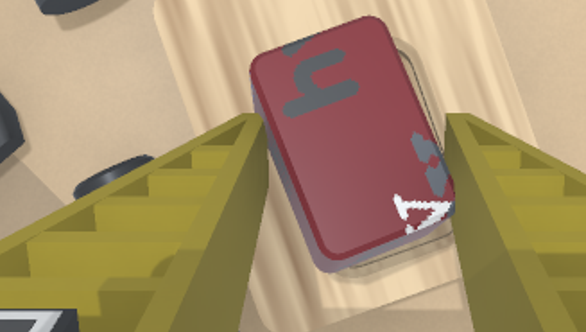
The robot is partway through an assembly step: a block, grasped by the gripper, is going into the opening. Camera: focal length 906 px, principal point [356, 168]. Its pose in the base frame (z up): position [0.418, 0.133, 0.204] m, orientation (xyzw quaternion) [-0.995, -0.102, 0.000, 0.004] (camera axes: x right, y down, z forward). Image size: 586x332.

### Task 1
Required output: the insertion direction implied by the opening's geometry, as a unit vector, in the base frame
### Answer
[0.00, 0.00, -1.00]
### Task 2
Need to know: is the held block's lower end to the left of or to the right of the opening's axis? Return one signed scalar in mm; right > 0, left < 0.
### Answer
-4.9
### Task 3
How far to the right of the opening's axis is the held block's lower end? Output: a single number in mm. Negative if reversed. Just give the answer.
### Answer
-4.9
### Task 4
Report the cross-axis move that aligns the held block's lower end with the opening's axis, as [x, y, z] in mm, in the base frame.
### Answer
[4.4, 2.8, 0.0]
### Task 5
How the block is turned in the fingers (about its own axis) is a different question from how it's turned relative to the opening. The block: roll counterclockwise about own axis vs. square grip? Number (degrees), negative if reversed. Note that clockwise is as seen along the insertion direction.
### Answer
22
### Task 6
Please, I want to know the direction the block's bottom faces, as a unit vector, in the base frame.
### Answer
[-0.04, -0.20, -0.98]
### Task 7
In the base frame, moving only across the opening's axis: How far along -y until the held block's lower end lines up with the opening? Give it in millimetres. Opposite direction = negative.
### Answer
-2.8
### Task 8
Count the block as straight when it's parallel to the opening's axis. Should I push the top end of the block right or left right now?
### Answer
Left
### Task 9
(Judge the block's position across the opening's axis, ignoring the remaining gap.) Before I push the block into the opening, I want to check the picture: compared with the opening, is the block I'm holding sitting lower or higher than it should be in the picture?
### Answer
lower
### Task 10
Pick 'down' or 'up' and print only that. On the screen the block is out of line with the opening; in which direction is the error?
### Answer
down
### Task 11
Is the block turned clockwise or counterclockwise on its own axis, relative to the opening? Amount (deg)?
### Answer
2° counterclockwise
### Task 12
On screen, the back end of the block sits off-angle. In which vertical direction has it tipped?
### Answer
Up
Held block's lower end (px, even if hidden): [343, 166]
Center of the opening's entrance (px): [370, 157]
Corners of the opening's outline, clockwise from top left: [268, 85], [404, 37], [472, 228], [336, 277]
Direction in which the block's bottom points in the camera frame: [-0.08, 0.19, 0.98]
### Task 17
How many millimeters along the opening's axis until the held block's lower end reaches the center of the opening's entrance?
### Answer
Hard to tell from nearly end-on: probably 11 to 29 mm. A look from the side would settle it.
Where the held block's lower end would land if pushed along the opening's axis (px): [344, 166]
